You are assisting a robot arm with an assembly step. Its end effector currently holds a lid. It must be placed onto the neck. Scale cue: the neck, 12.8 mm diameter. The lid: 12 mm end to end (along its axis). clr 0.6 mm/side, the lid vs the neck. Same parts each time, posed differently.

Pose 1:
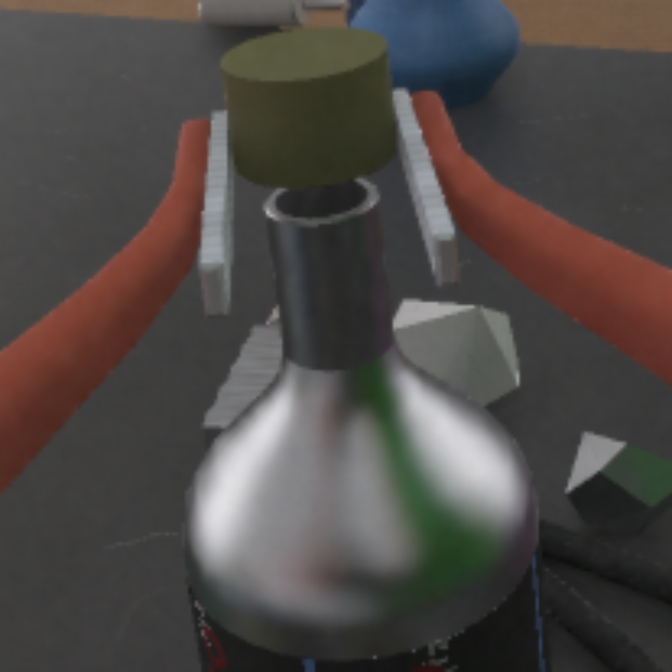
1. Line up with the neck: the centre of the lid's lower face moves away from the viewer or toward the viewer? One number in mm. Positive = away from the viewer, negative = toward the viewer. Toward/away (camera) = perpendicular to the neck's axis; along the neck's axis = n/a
0.0
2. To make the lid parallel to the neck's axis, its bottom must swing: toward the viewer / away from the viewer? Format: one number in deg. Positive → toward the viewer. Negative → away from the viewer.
0
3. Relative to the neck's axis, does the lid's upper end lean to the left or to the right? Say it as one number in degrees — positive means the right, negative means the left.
0
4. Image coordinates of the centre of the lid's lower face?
[316, 156]
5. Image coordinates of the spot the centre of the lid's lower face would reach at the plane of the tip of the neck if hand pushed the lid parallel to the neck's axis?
[321, 197]

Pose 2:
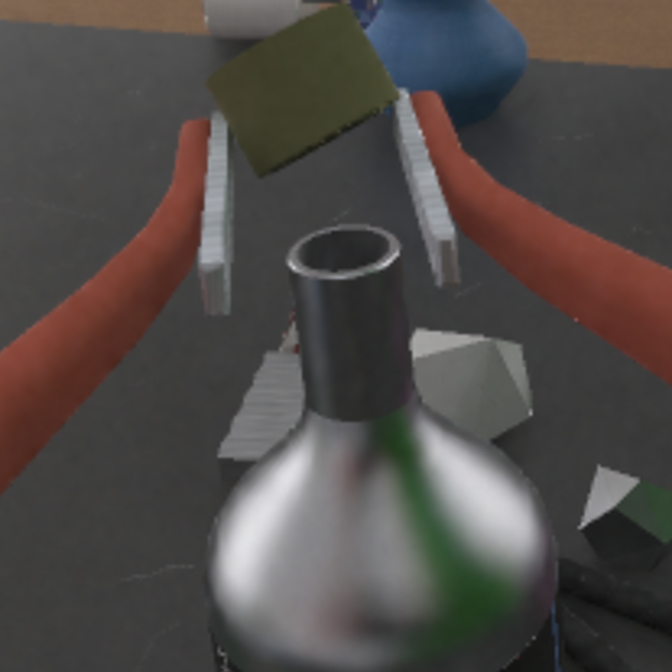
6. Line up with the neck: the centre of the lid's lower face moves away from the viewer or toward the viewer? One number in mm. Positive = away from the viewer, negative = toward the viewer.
0.0
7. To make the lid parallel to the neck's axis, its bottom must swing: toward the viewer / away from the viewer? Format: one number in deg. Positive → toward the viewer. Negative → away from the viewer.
-23
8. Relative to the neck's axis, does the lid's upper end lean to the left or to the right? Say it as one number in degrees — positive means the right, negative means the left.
-23
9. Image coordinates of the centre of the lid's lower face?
[330, 139]
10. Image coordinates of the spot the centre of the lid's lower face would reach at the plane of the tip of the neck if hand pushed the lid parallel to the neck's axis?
[343, 249]

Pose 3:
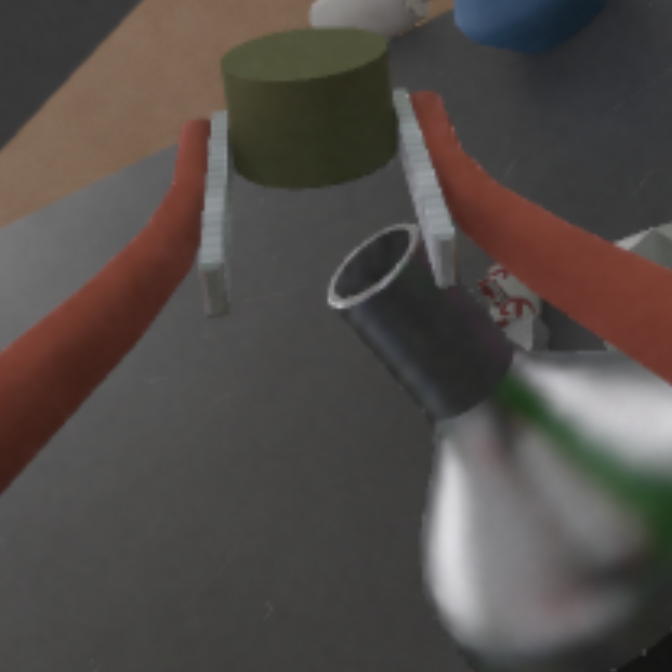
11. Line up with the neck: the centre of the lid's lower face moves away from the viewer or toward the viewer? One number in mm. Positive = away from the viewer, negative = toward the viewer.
-2.9
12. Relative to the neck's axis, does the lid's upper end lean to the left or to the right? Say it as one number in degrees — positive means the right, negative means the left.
30
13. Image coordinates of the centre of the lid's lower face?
[316, 156]
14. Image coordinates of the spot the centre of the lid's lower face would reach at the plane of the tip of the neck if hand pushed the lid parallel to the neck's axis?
[384, 238]

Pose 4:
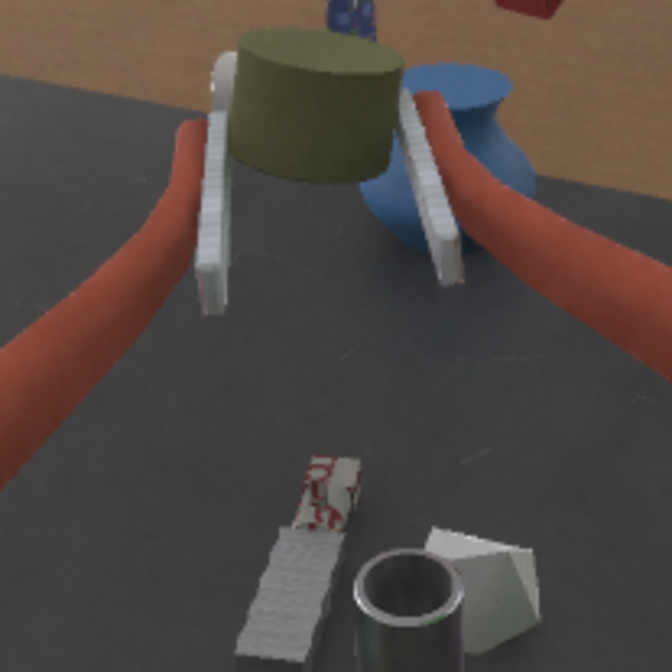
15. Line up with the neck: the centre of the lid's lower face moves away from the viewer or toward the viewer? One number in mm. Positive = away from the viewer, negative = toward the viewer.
-6.6
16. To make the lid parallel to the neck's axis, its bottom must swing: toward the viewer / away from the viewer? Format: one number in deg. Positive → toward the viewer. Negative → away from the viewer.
-5
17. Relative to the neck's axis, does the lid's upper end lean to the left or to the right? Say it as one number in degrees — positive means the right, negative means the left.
10
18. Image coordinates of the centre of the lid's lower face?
[308, 155]
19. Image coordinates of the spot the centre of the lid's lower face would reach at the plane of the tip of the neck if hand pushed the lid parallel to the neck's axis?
[327, 549]

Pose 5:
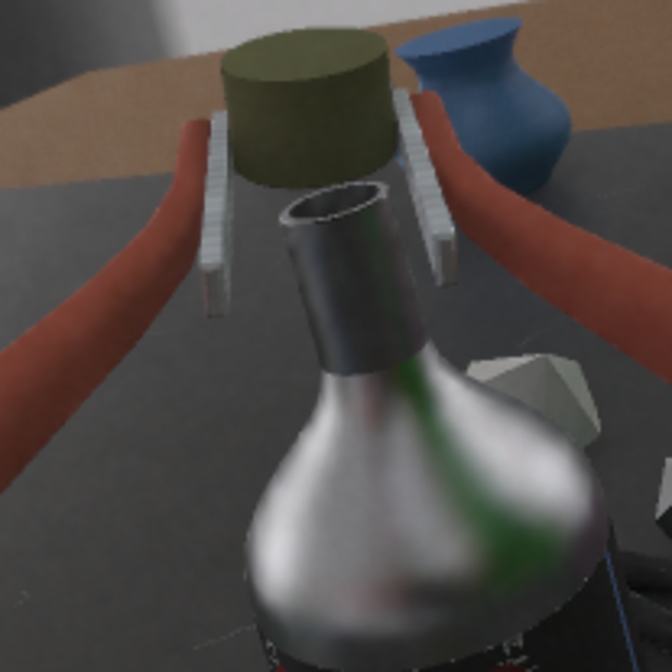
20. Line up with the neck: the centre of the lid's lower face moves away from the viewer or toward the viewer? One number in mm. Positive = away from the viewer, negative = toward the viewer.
1.5
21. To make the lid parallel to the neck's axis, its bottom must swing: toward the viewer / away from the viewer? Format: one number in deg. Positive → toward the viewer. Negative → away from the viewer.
9
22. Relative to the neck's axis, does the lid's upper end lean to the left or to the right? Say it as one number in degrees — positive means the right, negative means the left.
8
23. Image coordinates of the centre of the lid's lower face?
[316, 156]
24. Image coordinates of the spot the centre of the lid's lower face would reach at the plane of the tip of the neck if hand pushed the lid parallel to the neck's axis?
[330, 206]

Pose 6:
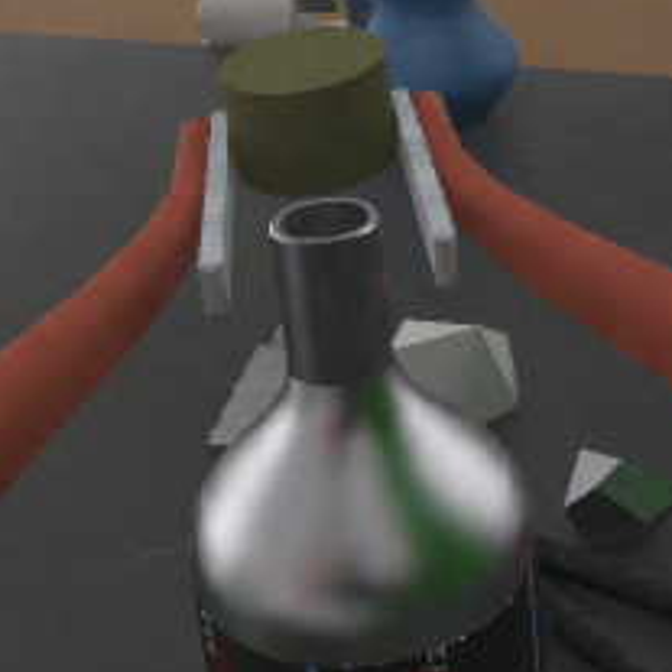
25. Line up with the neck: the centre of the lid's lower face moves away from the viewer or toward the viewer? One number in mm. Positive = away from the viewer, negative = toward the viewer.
4.4
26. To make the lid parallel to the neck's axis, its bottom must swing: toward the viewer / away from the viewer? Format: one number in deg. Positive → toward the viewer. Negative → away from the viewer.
5
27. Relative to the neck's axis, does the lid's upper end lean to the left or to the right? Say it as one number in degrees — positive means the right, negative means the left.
-2
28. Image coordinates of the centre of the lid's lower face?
[317, 158]
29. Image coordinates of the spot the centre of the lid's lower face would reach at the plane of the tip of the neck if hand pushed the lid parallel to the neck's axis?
[327, 234]

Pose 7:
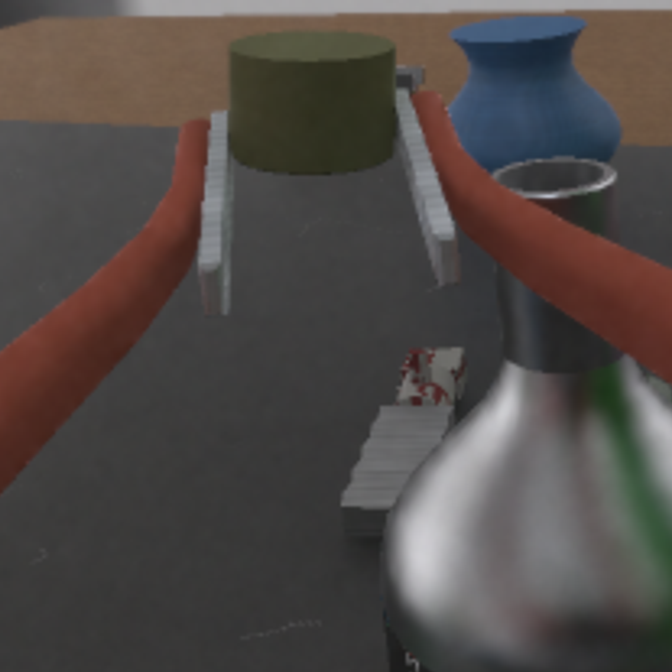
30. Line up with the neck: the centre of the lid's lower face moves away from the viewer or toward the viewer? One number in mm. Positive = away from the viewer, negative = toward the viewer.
-13.6
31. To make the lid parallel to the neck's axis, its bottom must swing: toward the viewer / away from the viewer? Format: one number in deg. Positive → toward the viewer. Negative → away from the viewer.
0
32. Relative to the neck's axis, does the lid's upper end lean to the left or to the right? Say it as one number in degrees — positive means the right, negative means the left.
6
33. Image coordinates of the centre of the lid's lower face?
[312, 153]
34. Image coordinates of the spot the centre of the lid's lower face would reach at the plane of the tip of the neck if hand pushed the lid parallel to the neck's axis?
[313, 162]

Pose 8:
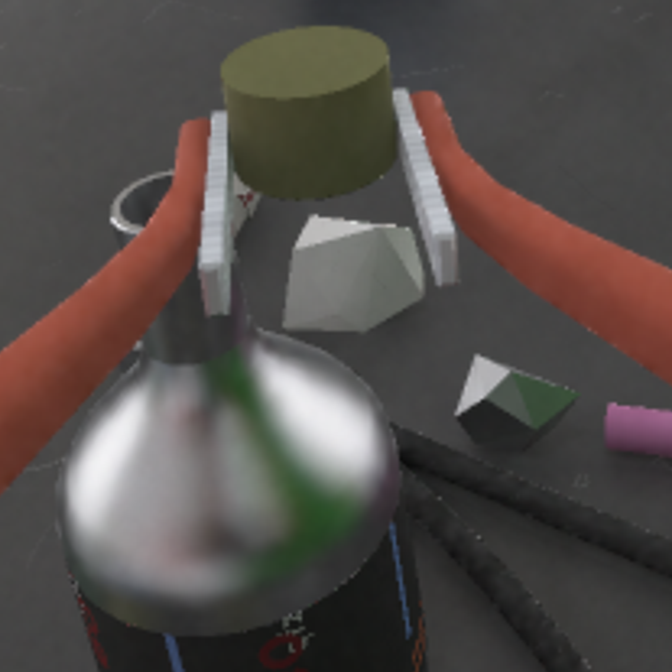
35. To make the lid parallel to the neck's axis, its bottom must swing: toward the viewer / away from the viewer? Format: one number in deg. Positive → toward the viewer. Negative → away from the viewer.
-2
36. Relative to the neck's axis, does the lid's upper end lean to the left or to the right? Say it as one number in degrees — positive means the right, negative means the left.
2
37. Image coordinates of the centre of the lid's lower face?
[316, 159]
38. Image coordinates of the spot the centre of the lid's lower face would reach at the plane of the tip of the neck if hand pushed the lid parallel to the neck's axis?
[319, 177]
